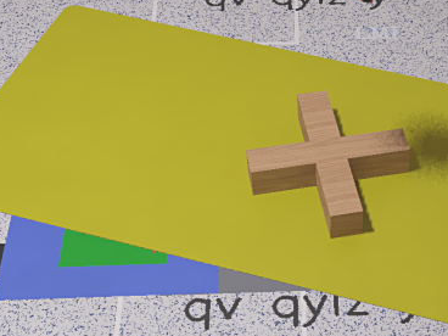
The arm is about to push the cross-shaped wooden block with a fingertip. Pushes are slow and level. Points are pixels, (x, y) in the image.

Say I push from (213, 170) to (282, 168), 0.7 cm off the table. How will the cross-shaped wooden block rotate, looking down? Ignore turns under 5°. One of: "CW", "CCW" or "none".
none
